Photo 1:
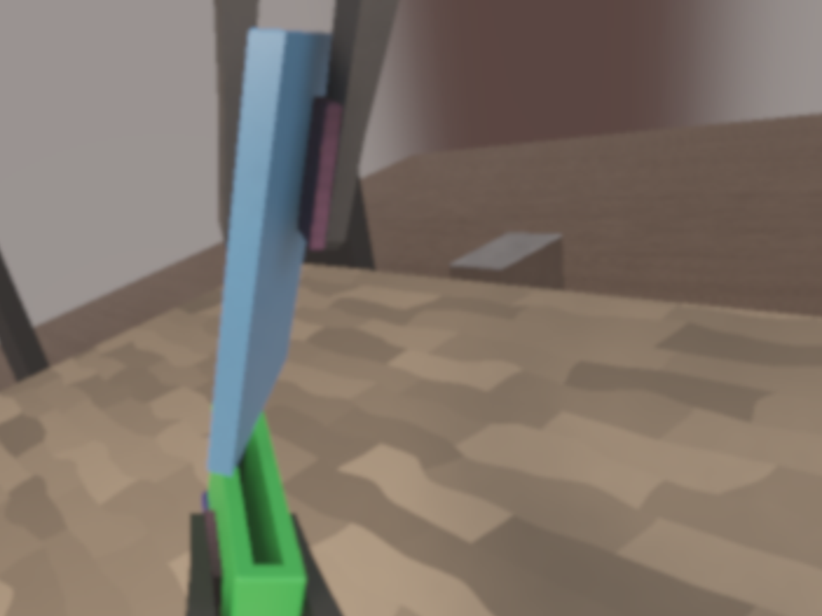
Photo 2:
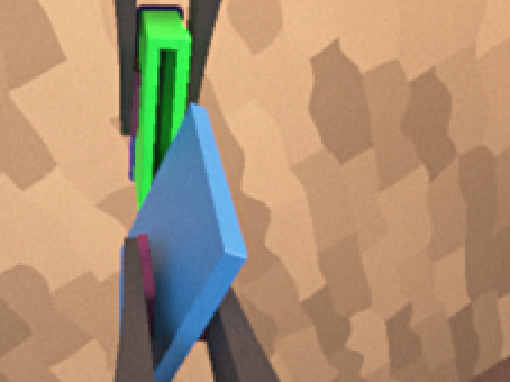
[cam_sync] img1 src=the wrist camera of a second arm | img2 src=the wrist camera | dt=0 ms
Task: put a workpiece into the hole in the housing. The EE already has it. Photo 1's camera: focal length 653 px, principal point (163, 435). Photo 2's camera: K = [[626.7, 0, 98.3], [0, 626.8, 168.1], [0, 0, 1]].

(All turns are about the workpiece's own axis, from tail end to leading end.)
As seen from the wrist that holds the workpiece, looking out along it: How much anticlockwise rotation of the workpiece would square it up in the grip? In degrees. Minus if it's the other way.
20
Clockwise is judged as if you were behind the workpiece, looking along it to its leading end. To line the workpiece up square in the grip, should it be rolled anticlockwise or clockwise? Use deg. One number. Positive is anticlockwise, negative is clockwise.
20
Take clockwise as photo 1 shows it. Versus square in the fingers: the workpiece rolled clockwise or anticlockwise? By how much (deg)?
20° clockwise
